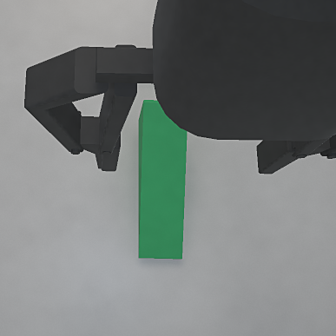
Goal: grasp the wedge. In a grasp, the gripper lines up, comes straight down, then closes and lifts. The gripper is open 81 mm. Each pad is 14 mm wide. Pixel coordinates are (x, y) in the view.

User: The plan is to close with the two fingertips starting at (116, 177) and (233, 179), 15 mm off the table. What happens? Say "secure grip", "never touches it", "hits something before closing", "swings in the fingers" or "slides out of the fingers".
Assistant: secure grip
